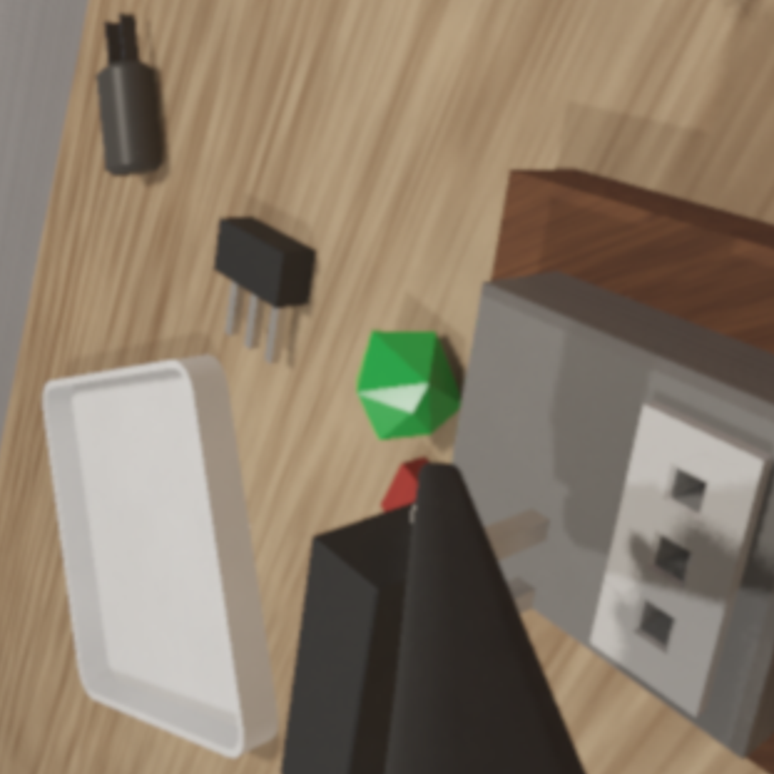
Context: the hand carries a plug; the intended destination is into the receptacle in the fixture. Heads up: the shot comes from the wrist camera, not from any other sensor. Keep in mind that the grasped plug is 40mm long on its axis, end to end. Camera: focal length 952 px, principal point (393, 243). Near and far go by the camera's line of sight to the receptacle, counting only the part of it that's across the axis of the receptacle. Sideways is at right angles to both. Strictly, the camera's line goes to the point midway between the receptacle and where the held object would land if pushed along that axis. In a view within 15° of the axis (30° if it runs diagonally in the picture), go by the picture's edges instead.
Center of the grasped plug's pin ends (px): (525, 592)
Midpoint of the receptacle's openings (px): (669, 559)
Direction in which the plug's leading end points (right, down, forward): [0.74, -0.07, 0.67]
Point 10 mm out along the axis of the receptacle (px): (633, 578)
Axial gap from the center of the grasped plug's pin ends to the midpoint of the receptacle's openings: 19 mm
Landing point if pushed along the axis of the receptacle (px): (599, 557)

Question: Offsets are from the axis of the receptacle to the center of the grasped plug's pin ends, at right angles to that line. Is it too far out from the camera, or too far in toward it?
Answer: Too far out from the camera, 13 mm.

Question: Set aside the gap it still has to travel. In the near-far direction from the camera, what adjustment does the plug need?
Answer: Move it nearer the camera.
